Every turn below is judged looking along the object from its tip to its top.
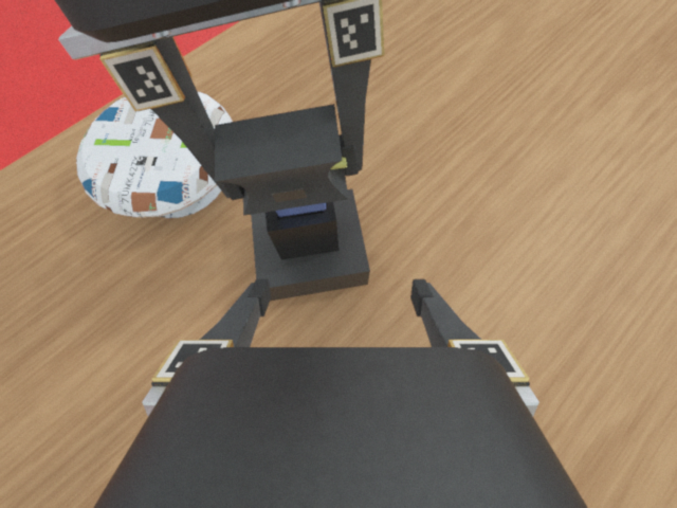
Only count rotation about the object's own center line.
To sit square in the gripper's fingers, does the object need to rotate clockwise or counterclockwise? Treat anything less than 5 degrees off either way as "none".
none
